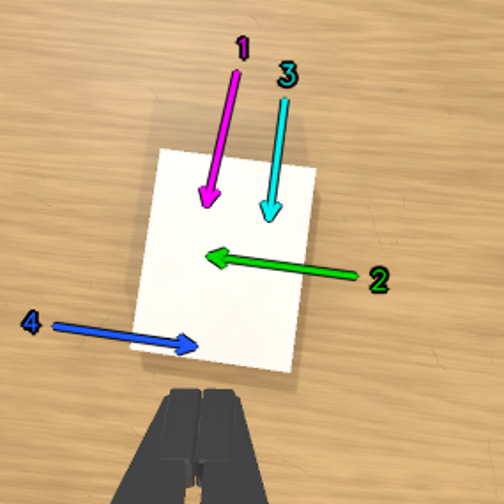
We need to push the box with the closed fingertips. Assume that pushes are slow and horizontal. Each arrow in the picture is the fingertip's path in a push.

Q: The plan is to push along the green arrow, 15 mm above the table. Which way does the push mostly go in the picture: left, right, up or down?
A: left

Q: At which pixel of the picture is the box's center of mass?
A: (224, 259)

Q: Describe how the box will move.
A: It slides along with almost no turn.
